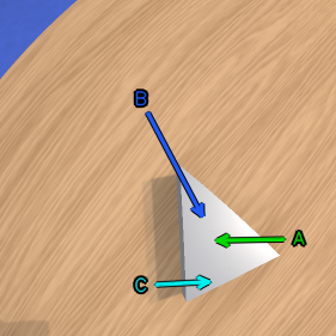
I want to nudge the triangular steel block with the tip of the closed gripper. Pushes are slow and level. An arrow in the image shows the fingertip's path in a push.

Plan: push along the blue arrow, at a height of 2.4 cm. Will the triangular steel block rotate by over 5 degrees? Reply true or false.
false
